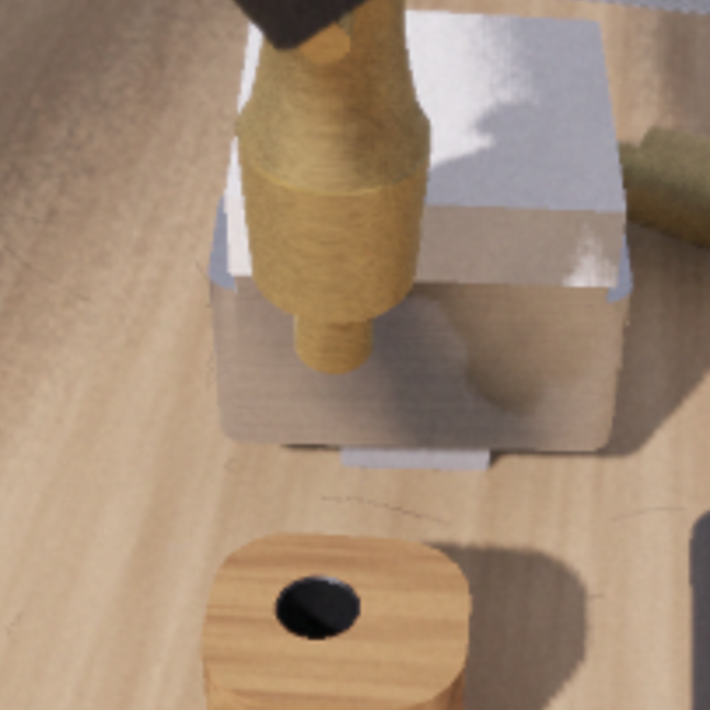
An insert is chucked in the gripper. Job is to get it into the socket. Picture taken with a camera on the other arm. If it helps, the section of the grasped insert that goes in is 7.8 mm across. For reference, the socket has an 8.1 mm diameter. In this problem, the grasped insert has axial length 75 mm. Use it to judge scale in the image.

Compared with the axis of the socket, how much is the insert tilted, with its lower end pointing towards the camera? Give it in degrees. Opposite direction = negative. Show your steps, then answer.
Lower end at (334, 346)
30 mm back along its center line: (334, 104)
If it were straight, that would be at (332, 83)
The difference has a component of 19.9 px towards the camera
At about 6.21 px/mm, that's 19.9 / 6.21 = 3.2 mm
Its back end leans asin(3.2 / 30) = 6° that way, so its lower end points away from the camera
Answer: -6
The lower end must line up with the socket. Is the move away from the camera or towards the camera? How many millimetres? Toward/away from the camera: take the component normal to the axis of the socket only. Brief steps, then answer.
Lower end at (334, 346), socket at (317, 607)
Gap along the axis ≈ 24.1 mm
Pushed straight in, it lands at (335, 516)
Its miss has a component of 90.3 px away from the camera
Scale that way ≈ 6.89 px/mm
Offset = 90.3 / 6.89 = 13.1 mm
Answer: 13.1 mm towards
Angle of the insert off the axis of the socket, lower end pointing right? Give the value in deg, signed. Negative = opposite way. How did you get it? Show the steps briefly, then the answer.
Lower end at (334, 346)
30 mm back along its center line: (334, 104)
If it were straight, that would be at (332, 83)
The difference has a component of 1.7 px right
At about 11.64 px/mm, that's 1.7 / 11.64 = 0.1 mm
Its back end leans asin(0.1 / 30) = 0° that way
Answer: 0
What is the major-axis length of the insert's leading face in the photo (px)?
78
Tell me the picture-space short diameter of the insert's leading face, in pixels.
56
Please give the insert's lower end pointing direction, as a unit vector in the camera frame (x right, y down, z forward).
[-0.10, 0.64, 0.76]
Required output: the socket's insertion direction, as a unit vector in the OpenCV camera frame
[-0.09, 0.72, 0.69]
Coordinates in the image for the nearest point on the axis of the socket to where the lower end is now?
(314, 436)
